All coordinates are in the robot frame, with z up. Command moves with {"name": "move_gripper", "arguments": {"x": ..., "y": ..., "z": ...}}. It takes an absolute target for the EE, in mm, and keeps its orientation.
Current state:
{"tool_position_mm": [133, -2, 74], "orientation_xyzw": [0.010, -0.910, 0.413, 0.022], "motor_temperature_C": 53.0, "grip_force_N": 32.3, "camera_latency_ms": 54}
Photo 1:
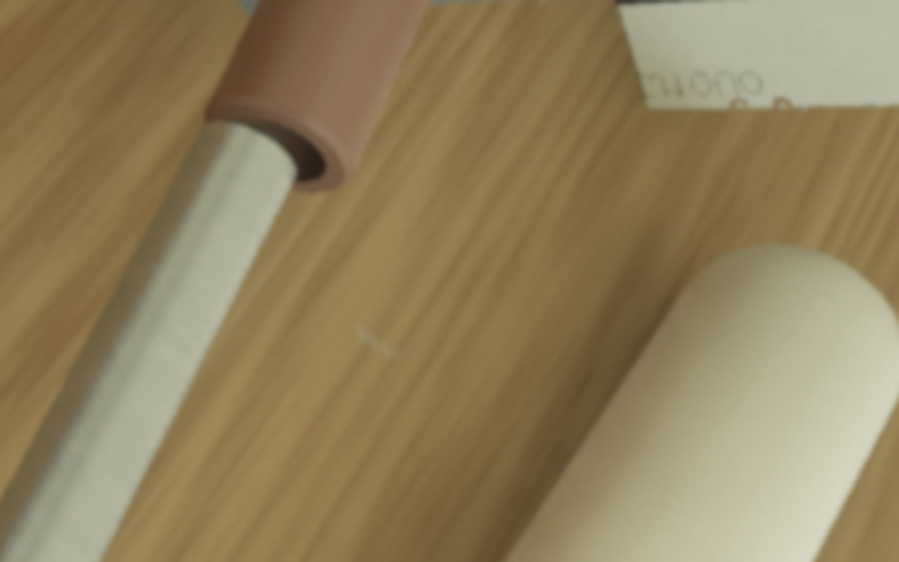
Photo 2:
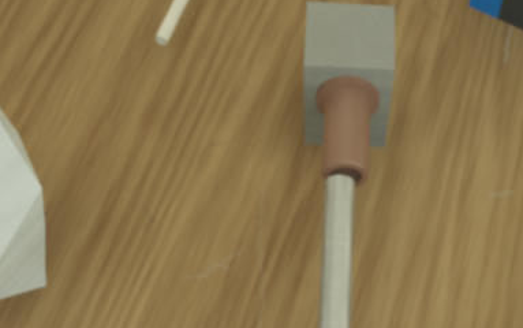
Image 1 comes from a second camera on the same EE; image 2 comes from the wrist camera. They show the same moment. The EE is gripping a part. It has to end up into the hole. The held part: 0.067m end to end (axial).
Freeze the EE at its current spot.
{"name": "move_gripper", "arguments": {"x": 133, "y": -2, "z": 74}}
